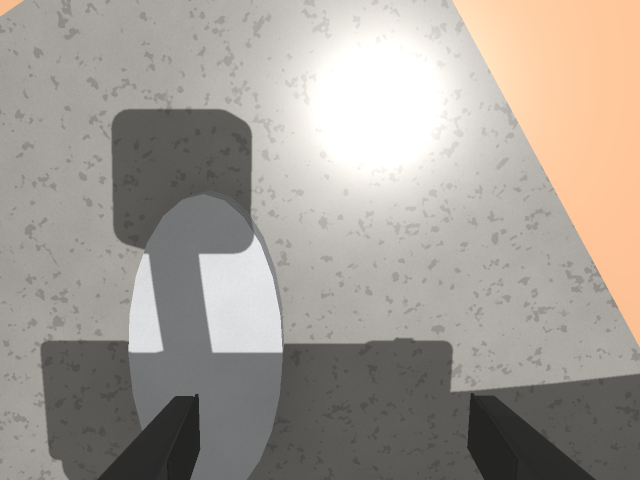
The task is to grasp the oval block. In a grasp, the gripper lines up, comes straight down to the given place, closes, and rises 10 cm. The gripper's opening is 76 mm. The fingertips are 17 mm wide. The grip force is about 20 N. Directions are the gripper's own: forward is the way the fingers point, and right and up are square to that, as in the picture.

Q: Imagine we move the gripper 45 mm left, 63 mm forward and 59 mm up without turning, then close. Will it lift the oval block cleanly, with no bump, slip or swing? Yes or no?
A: No
